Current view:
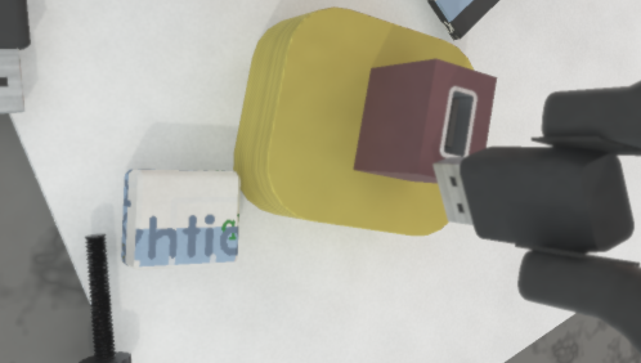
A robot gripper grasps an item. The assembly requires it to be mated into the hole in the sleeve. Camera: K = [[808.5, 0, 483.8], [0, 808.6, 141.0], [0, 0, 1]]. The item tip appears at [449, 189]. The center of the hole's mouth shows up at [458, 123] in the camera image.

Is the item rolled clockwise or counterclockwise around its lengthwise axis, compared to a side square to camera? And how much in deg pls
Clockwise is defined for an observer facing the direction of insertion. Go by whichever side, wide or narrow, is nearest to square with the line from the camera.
24 degrees counterclockwise

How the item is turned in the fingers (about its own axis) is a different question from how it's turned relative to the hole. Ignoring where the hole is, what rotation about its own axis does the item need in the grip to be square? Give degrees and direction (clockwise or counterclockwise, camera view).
29° clockwise

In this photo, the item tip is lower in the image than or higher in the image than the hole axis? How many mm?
13 mm lower

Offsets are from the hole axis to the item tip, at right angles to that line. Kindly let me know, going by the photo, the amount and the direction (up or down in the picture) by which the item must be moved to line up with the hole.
Up, 13 mm

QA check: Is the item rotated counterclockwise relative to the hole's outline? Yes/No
Yes

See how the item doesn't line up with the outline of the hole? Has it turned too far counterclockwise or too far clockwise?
counterclockwise

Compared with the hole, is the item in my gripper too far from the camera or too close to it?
It's too close to the camera.

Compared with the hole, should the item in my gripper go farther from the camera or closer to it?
It should go farther from the camera.

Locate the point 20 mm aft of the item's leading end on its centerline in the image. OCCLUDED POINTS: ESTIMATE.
[514, 194]

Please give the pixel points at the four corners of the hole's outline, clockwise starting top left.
[453, 89], [474, 95], [464, 157], [443, 152]

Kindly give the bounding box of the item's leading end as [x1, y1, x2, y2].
[431, 156, 465, 222]

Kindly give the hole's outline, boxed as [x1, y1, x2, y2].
[443, 89, 474, 157]

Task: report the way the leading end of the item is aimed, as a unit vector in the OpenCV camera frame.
[-0.60, 0.00, 0.80]

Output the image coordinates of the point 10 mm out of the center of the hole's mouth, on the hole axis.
[489, 122]

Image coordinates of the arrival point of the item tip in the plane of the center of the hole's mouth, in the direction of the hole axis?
[439, 188]

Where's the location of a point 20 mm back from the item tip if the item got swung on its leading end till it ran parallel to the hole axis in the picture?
[514, 194]
